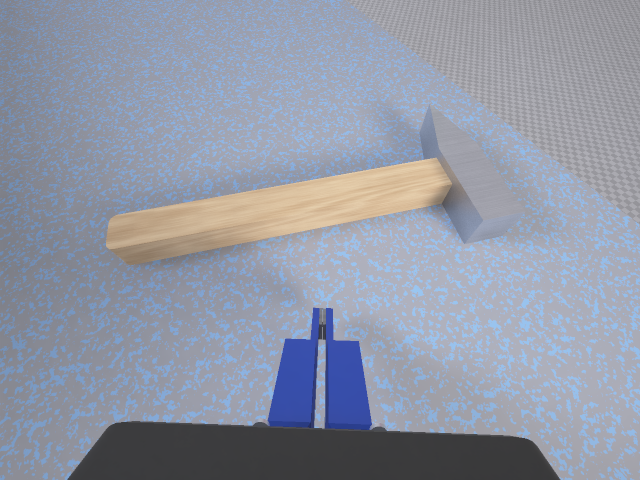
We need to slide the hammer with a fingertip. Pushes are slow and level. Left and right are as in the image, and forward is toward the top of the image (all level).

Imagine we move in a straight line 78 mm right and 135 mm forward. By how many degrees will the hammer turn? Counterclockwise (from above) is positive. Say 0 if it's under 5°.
-58

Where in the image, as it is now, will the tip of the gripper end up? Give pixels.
[420, 147]
